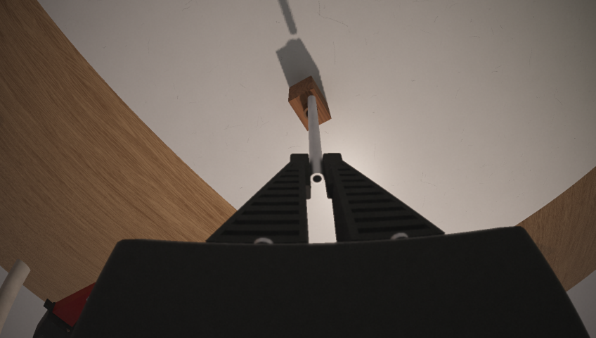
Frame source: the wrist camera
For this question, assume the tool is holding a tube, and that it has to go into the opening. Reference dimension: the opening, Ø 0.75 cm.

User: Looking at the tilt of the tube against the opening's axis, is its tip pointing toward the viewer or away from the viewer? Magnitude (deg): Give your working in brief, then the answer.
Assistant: If it were straight, the tube would be seen about 21° from end-on
It's seen about 19° from end-on
Its rear end leans 21 - 19 = 2° toward the viewer, so its tip points away from the viewer
Final answer: 2° away

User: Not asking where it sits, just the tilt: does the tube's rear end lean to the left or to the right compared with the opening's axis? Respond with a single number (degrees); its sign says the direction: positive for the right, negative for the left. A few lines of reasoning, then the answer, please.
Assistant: Tip at (311, 99)
50 mm back along its center line: (313, 125)
If it were straight, that would be at (315, 127)
The difference has a component of 1.6 px to the left
At about 1.62 px/mm, that's 1.6 / 1.62 = 1.0 mm
Its rear end leans asin(1.0 / 50) = 1° that way, so its tip points to the right
Final answer: -1

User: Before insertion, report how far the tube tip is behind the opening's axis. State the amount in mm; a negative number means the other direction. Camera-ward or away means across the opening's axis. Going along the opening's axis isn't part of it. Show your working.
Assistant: Tip at (311, 99), opening at (310, 113)
Gap along the axis ≈ 0.3 mm
Pushed straight in, it lands at (311, 99)
Its miss has a component of 14.3 px toward the viewer
Scale that way ≈ 1.17 px/mm
Offset = 14.3 / 1.17 = 12.2 mm
Final answer: -12.2

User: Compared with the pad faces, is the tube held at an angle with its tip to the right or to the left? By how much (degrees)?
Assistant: 1° right

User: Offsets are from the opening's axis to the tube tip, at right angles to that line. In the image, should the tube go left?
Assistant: Yes

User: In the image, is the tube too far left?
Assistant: No
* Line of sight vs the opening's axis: 24°
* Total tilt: 2°
